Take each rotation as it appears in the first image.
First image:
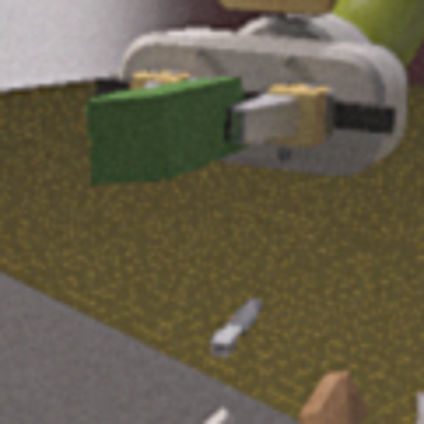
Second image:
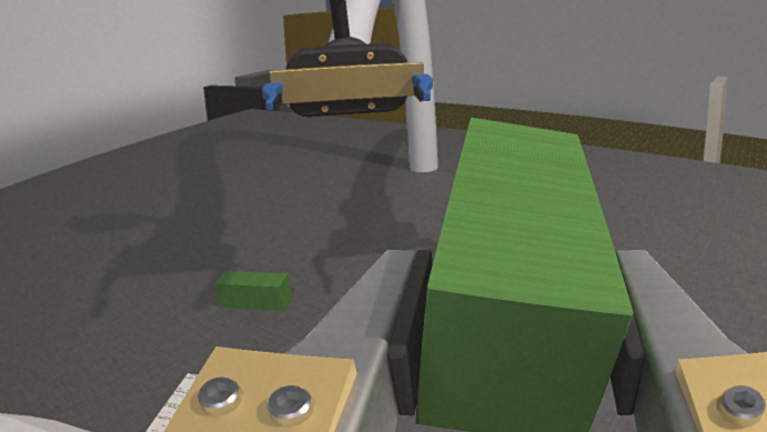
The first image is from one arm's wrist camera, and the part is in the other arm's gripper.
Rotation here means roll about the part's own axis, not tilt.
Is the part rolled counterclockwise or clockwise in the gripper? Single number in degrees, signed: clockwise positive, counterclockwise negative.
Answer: -10
